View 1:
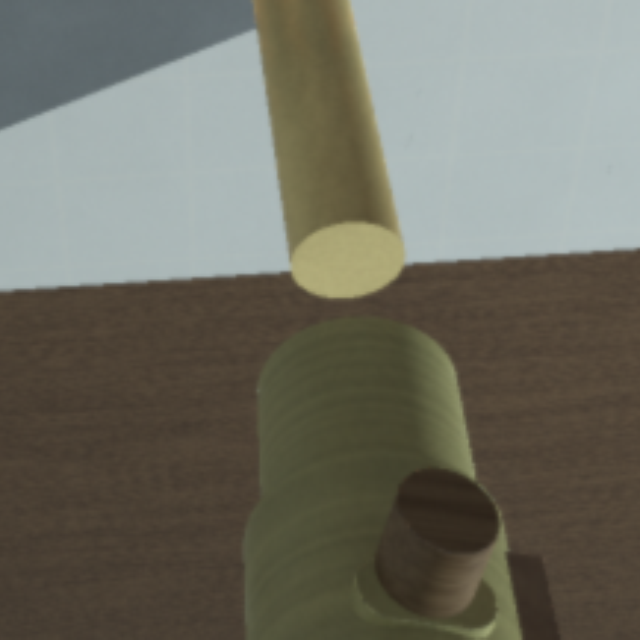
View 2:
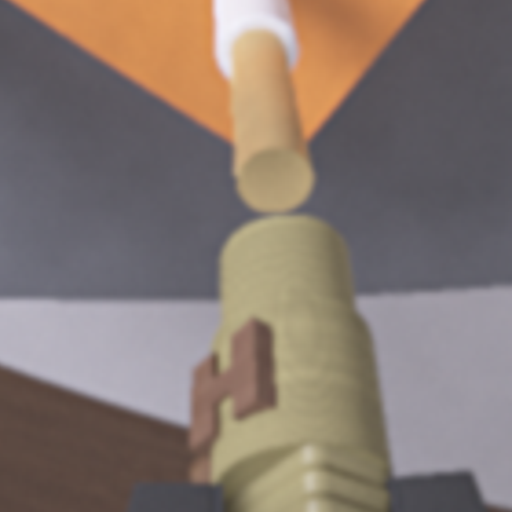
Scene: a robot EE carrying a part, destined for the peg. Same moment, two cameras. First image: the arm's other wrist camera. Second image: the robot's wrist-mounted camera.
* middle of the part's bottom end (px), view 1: (356, 389)
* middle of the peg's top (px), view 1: (348, 261)
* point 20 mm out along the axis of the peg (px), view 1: (377, 425)
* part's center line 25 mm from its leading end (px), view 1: (381, 618)
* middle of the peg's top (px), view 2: (275, 180)
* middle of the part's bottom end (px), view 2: (285, 260)
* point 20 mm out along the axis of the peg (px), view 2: (283, 247)
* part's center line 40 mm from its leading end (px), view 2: (302, 485)
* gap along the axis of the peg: 18.0 mm
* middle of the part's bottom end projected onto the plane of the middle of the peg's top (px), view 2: (277, 199)
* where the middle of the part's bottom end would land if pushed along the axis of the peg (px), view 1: (331, 243)
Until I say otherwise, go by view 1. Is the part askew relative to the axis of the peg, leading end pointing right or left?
right
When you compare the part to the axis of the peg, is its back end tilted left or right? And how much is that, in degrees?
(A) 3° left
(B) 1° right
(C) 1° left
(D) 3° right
A
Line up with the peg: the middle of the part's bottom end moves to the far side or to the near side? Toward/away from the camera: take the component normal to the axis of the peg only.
far side
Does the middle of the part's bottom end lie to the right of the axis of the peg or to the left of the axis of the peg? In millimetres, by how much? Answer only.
left, 1.4 mm
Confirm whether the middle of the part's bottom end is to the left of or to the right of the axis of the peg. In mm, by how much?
left, 1.4 mm
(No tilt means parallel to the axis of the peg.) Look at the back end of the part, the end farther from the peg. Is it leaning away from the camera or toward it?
Toward it
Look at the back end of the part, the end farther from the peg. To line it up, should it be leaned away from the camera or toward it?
Away
